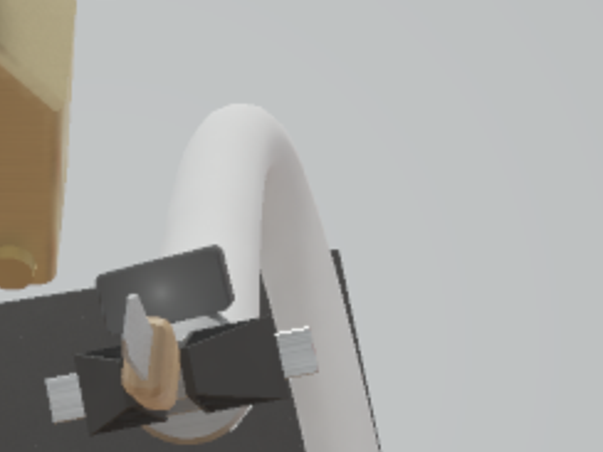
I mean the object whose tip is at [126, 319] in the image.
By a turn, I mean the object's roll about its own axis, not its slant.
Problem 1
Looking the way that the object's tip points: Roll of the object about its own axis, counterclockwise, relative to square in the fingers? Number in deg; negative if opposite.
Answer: 18
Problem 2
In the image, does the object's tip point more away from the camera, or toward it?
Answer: Toward
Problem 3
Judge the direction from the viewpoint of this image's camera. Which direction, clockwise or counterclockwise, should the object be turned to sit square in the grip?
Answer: Counterclockwise
